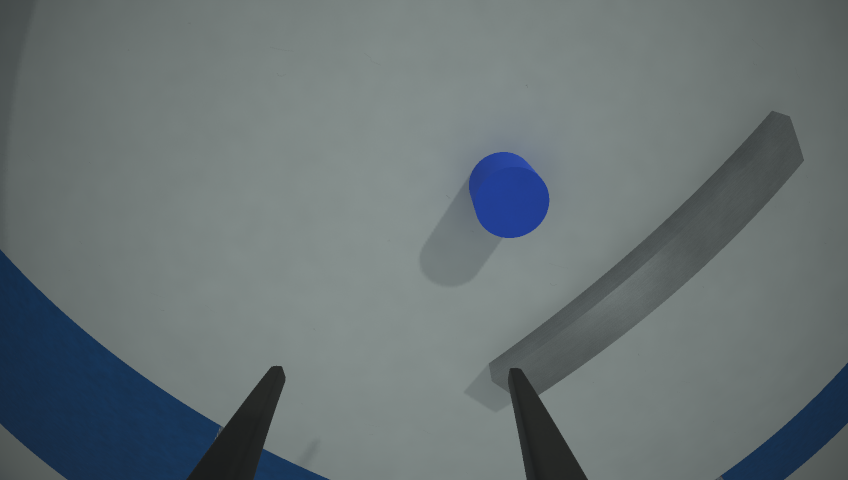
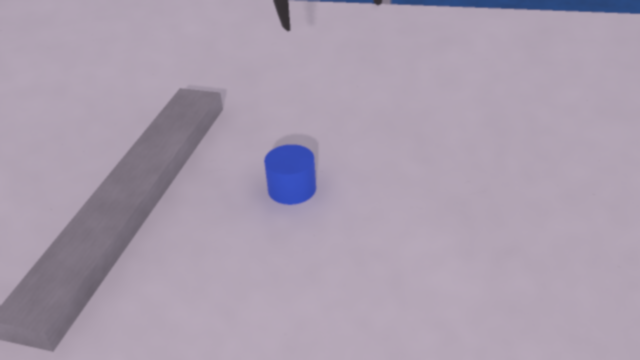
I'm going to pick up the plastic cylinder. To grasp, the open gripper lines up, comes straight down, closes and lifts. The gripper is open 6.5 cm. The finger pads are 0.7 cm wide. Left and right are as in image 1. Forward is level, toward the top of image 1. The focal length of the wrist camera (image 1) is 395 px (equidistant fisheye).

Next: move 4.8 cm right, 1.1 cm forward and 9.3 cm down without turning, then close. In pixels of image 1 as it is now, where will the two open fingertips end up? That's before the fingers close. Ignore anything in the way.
[439, 211] and [571, 211]

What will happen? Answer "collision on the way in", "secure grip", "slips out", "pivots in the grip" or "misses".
secure grip

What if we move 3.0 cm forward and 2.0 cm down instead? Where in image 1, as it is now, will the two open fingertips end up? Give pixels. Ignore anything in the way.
[284, 250] and [508, 248]

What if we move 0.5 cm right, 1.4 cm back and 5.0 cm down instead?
[337, 310] and [495, 309]

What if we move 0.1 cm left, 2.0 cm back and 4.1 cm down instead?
[319, 335] and [482, 335]

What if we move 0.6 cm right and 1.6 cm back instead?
[313, 408] and [520, 408]
